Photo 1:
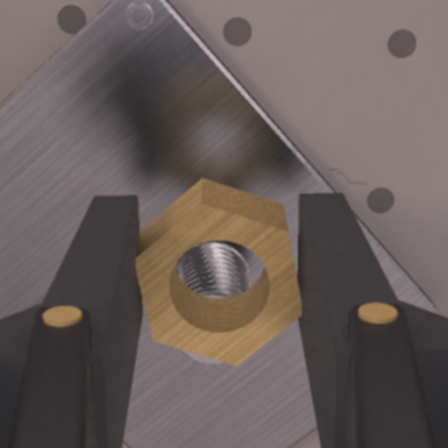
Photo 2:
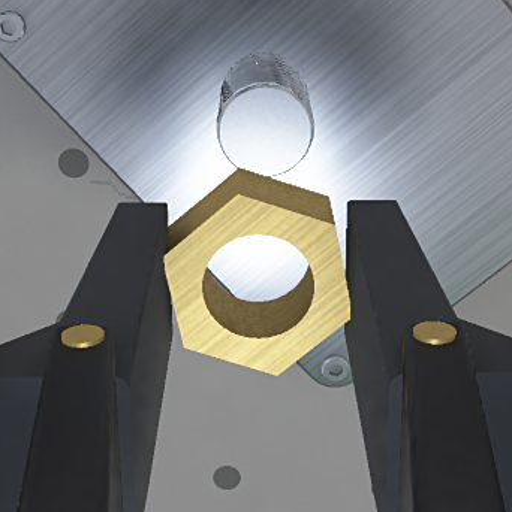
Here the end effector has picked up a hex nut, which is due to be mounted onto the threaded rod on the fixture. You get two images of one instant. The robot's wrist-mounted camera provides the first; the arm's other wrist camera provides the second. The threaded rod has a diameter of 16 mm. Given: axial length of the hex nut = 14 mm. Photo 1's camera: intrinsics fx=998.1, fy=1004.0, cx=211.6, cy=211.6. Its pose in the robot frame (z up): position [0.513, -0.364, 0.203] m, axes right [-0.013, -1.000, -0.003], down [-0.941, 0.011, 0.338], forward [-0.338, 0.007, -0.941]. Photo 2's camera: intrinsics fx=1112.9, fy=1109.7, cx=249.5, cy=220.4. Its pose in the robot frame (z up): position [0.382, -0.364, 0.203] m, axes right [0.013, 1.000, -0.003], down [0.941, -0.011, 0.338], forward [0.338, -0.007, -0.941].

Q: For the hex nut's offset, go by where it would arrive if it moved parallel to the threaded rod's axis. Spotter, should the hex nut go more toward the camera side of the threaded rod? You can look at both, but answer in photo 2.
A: Yes
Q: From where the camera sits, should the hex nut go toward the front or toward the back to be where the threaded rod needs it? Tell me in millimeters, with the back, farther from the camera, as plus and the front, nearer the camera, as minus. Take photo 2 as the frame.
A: -18.0 mm
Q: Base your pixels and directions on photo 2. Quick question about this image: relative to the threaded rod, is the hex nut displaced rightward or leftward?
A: It's displaced leftward.
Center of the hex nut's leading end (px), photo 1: (219, 255)
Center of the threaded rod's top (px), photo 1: (212, 330)
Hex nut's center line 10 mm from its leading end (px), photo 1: (219, 278)
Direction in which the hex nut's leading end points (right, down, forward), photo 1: [0.01, -0.34, 0.94]
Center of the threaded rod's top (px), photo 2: (265, 132)
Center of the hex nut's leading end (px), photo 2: (257, 253)
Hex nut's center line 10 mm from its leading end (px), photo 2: (258, 278)
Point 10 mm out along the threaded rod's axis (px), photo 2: (265, 149)
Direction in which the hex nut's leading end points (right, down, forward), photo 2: [0.00, -0.34, 0.94]
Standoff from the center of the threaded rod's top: 7.1 mm
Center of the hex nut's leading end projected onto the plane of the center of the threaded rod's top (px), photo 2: (257, 238)
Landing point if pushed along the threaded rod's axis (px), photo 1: (219, 241)
